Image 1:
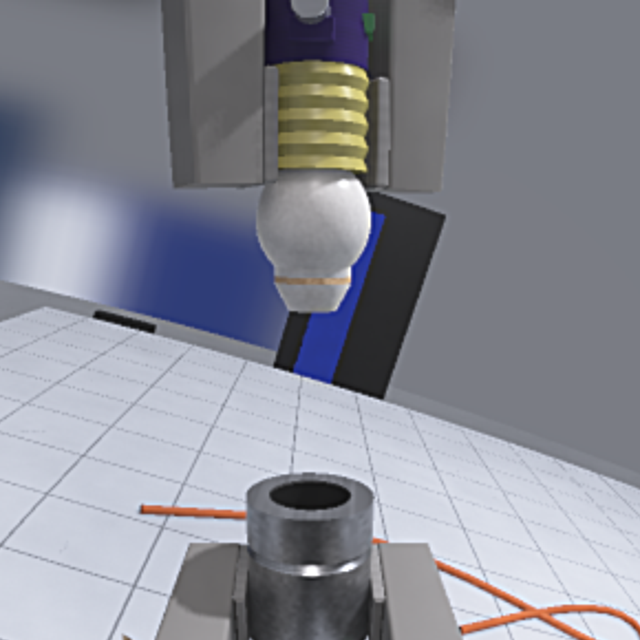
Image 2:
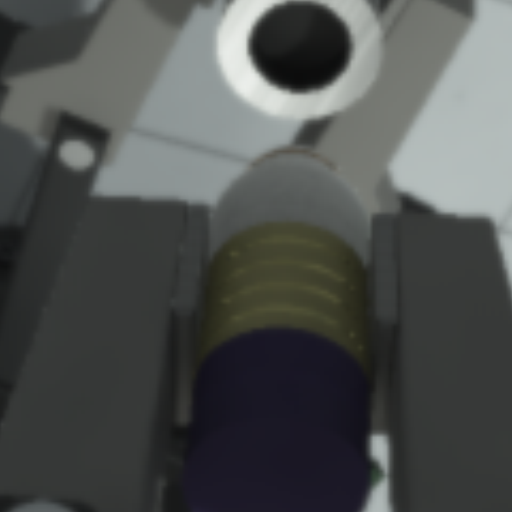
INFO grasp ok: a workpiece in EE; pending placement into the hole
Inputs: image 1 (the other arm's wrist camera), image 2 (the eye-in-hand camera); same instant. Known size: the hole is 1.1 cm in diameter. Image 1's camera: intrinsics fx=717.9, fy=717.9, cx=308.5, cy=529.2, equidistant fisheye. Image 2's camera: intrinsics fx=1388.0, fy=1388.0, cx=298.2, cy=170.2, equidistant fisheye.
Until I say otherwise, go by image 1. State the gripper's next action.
It's lined up and straight, so slide it straight in.
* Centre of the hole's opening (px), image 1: (310, 494)
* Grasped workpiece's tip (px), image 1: (312, 309)
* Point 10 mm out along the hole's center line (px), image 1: (310, 425)
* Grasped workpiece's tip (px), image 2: (293, 172)
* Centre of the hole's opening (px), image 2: (300, 47)
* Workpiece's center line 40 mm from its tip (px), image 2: (276, 477)
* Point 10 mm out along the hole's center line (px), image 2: (297, 91)
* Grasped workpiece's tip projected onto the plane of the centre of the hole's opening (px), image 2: (300, 47)
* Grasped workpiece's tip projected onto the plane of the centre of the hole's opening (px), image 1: (310, 494)
